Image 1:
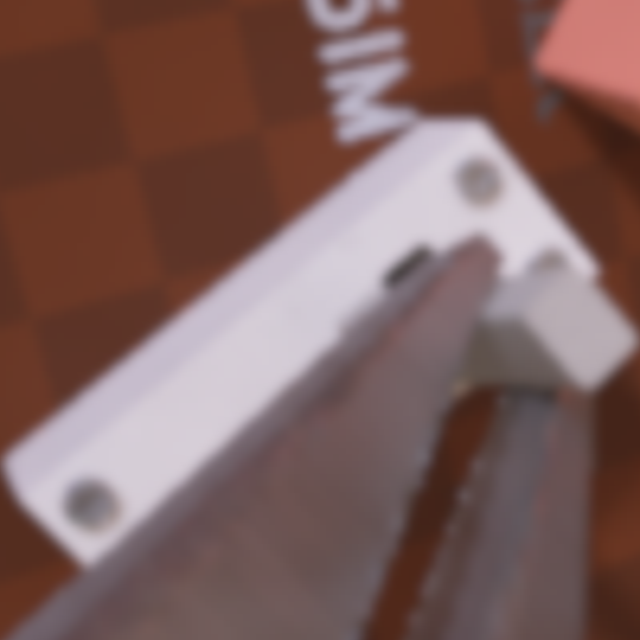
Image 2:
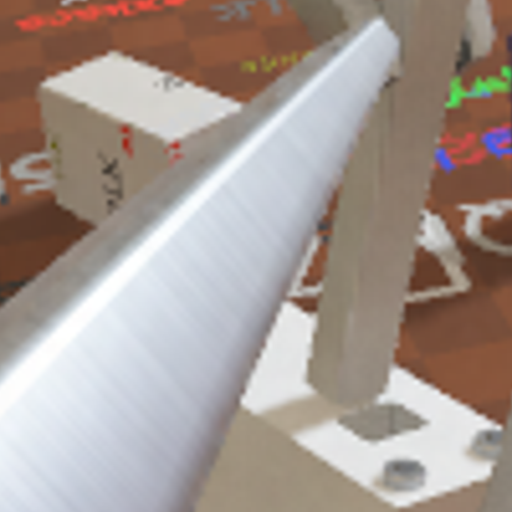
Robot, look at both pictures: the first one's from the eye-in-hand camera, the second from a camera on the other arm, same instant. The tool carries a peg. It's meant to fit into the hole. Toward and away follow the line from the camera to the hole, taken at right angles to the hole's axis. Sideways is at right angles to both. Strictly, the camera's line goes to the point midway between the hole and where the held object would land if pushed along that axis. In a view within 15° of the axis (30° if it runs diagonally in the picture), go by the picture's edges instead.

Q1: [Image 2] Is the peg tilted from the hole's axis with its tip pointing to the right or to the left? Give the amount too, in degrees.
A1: Left, 6.9°
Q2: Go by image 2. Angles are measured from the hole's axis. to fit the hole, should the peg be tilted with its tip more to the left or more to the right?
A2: right
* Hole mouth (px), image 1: x=427, y=291
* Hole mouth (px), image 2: x=382, y=421
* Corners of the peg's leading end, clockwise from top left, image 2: x=301, y=379, x=357, y=369, x=389, y=393, x=333, y=404
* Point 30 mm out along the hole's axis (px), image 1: x=494, y=312
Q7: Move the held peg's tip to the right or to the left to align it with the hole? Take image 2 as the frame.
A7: Right
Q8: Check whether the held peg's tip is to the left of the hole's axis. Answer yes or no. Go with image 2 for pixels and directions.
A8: Yes
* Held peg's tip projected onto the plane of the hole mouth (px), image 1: x=377, y=333
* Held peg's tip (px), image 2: x=345, y=386
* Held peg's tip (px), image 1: x=380, y=334
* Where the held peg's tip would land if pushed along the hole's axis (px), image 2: x=344, y=398
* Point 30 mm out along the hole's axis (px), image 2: x=396, y=225
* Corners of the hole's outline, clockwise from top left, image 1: x=374, y=280, x=425, y=238, x=478, y=301, x=429, y=343
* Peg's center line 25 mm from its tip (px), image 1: x=434, y=332
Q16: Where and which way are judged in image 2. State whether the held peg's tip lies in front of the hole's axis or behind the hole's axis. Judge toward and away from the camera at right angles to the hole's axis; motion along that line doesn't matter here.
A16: Behind
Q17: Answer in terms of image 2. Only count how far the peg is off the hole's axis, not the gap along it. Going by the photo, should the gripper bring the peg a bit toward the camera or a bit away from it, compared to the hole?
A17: A bit toward the camera, 6.8 mm.
